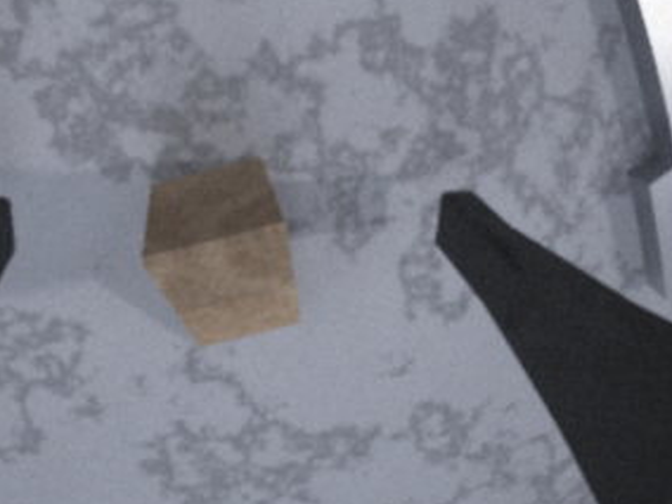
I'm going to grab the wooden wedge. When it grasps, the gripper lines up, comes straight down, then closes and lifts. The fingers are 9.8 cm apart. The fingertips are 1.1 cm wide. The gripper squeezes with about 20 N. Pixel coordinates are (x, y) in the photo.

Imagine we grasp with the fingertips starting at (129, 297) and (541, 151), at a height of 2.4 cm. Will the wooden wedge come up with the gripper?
Yes.
